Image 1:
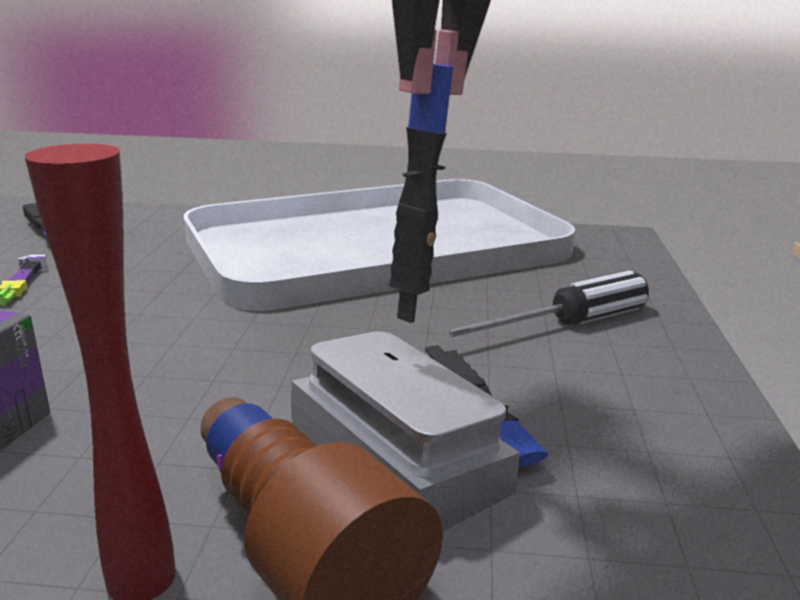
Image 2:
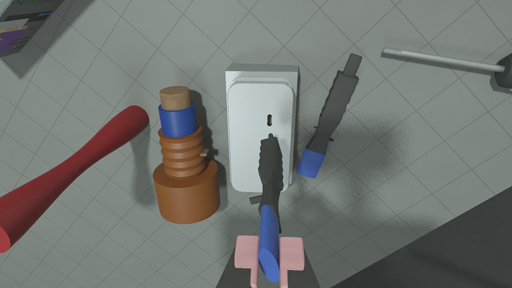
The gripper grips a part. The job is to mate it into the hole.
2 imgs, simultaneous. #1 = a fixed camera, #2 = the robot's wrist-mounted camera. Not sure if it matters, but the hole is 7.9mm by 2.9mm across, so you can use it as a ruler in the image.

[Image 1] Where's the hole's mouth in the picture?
x=391, y=356
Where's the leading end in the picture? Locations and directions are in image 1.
x=405, y=319
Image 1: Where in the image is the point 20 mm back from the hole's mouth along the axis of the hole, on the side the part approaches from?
x=396, y=308
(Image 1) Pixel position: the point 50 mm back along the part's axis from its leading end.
x=420, y=187
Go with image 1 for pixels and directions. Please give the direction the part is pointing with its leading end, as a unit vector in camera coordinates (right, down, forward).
[-0.10, 0.93, 0.35]
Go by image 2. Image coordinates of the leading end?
x=271, y=138
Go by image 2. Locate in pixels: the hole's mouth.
x=269, y=120
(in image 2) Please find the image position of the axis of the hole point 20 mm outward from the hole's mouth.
x=268, y=134
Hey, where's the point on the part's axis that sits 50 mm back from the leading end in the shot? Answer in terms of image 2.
x=270, y=189
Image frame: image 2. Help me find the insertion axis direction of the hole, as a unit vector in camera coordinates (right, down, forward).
[0.05, -0.45, 0.89]
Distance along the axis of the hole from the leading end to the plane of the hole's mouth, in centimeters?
1.7 cm
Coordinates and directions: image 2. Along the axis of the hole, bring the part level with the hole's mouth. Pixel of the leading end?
x=272, y=127
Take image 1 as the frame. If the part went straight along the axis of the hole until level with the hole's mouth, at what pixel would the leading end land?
x=401, y=360
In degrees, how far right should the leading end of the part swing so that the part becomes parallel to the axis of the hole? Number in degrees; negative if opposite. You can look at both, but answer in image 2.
0
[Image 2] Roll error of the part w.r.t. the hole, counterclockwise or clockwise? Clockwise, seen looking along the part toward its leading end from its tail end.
Counterclockwise
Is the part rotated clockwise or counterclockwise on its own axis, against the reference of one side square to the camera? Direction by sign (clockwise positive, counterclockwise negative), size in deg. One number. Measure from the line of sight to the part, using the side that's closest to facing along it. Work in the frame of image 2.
-16
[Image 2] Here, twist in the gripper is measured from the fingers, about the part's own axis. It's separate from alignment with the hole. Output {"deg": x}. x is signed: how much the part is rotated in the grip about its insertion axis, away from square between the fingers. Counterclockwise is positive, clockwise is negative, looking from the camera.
{"deg": 16}
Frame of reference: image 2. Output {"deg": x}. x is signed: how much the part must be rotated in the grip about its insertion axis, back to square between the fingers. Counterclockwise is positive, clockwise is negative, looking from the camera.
{"deg": -16}
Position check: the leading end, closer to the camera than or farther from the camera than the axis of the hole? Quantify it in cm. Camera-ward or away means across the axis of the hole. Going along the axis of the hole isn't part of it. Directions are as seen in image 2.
Farther, 0.4 cm
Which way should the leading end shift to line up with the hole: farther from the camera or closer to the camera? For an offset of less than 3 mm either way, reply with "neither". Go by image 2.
Closer
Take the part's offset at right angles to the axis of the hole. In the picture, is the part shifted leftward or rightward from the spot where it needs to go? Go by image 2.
It's shifted rightward.
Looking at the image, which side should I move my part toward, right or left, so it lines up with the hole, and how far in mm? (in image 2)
Left, 2 mm
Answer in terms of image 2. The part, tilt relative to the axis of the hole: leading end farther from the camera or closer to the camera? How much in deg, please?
0°
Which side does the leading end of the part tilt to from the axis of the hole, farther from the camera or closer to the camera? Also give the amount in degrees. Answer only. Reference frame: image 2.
0°
